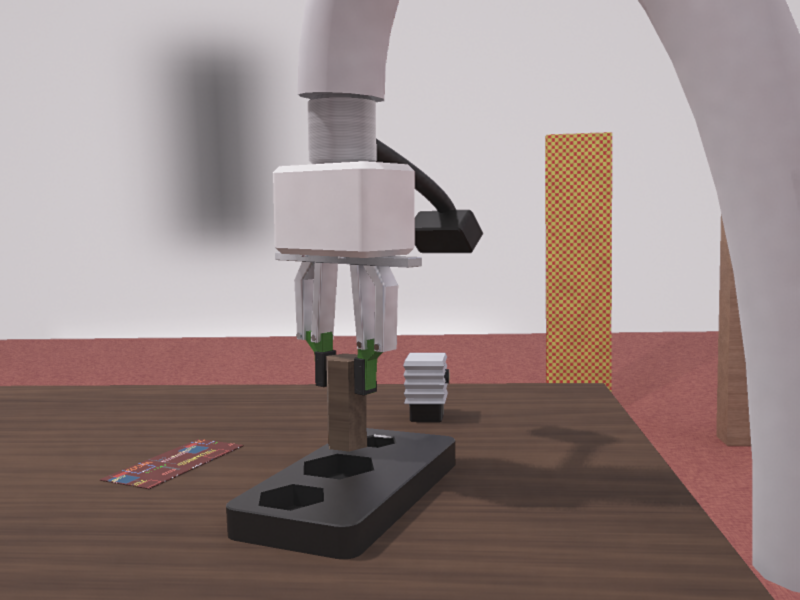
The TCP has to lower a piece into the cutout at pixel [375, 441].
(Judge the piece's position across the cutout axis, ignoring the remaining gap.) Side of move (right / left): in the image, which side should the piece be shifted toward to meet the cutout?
Right
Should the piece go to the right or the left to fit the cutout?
It should go to the right.
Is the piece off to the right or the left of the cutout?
It's off to the left.
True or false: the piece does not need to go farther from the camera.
False
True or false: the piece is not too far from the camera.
True
